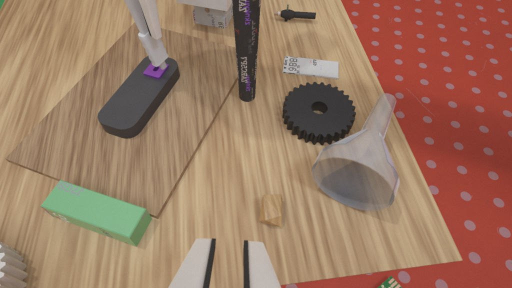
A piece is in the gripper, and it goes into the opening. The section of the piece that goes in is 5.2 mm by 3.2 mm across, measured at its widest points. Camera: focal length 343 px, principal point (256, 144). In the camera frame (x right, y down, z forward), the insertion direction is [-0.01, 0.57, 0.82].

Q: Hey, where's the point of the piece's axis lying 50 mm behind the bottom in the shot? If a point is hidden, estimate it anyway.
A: (136, 8)
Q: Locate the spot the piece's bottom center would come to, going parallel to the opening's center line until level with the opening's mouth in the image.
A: (164, 70)
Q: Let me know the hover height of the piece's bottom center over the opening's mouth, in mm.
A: 3.5 mm
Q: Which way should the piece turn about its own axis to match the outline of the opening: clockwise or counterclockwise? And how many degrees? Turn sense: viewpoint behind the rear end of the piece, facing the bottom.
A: Hard to tell from this view: somewhere between 4 deg clockwise and 46 deg counterclockwise. A closer look or another angle would help.
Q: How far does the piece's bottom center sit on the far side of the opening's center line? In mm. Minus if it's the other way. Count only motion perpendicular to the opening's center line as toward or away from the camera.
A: -4.3
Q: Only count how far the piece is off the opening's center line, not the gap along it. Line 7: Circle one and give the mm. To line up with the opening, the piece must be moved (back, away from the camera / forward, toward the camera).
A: Back, away from the camera, 4.3 mm
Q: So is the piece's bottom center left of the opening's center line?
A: No
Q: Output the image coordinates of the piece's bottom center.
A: (163, 67)
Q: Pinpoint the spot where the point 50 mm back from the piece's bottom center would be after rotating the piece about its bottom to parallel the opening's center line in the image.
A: (147, 5)
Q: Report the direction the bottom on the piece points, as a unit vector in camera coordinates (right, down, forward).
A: [0.11, 0.52, 0.85]
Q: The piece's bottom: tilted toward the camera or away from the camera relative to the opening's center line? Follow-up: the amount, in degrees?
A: Away, 1 deg
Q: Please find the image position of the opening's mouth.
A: (156, 68)
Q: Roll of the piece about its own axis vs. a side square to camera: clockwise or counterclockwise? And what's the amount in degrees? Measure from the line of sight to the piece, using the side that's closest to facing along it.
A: Unclear from this view: probably between 14 deg clockwise and 35 deg counterclockwise. A closer look or another angle would help.
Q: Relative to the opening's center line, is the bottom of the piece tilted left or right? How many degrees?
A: Right, 8 deg
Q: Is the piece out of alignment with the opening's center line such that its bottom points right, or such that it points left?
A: Right
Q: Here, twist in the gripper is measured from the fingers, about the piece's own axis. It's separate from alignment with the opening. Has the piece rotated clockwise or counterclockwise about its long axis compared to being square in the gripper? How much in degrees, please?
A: Can't tell exactly from this view: somewhere between 18 deg clockwise and 32 deg counterclockwise. I'd look again from closer, or from another side.
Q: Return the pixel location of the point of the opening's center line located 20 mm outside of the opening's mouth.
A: (149, 47)
